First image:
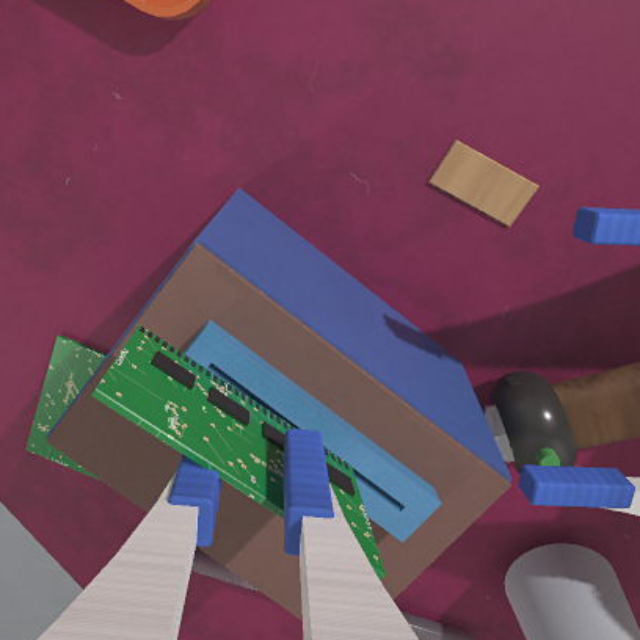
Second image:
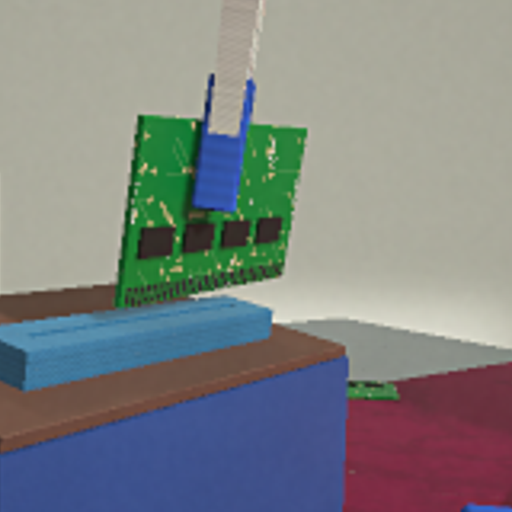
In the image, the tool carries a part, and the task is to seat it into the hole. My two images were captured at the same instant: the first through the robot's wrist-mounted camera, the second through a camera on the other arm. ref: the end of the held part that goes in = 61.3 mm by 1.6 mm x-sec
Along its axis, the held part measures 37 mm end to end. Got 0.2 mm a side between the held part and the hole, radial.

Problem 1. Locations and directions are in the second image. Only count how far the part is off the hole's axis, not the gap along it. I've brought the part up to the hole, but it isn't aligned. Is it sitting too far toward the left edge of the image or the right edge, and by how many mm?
The right edge, 13 mm
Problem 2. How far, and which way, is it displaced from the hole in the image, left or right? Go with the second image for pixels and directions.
13 mm right
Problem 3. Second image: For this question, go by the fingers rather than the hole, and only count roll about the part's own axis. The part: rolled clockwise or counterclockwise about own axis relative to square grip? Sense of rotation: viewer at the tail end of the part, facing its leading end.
clockwise
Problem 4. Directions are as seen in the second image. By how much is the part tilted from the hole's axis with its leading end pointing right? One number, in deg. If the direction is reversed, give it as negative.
-0.4
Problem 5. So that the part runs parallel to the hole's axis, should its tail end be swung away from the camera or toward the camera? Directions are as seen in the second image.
away
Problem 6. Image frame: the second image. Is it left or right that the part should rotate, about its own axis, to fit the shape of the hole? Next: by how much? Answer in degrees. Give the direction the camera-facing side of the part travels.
2.4 deg left
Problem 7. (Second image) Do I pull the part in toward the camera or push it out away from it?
Pull it in toward the camera, 15 mm.
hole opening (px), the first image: [308, 438]
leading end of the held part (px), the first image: [246, 398]
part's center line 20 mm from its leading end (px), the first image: [245, 440]
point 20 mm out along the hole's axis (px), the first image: [313, 484]
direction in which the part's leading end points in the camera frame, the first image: [0.01, -0.22, 0.97]
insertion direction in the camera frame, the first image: [0.05, -0.23, 0.97]
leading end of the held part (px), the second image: [208, 290]
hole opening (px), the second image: [145, 317]
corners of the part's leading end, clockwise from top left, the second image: [116, 306], [274, 276], [280, 277], [122, 308]
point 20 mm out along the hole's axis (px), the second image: [157, 222]
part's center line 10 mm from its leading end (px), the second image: [215, 246]
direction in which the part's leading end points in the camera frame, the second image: [-0.15, 0.96, 0.23]
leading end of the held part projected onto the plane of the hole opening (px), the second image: [205, 309]
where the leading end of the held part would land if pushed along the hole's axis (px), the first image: [247, 391]
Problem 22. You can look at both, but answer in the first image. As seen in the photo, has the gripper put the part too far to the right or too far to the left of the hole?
It has put it too far to the left.
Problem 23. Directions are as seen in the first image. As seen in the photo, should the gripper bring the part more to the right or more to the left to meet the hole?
It should bring it more to the right.
